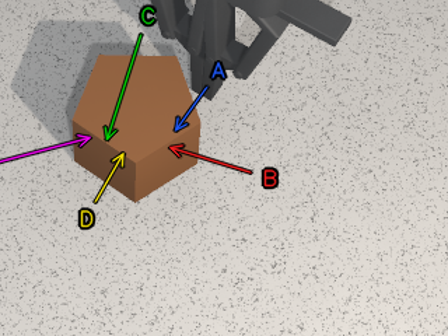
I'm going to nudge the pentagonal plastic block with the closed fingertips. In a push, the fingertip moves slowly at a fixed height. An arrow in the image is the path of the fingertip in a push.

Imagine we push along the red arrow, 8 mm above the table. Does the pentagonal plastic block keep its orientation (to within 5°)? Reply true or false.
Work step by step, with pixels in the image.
The push goes from (250, 172) to (170, 147).
In the image, it goes mostly left.
The center of mass is at (136, 124). Projected to the push's height, it's at (136, 137).
The push's line passes through the center of mass.
Pushing left, through the center of mass, slides it with almost no turn.
Answer: true
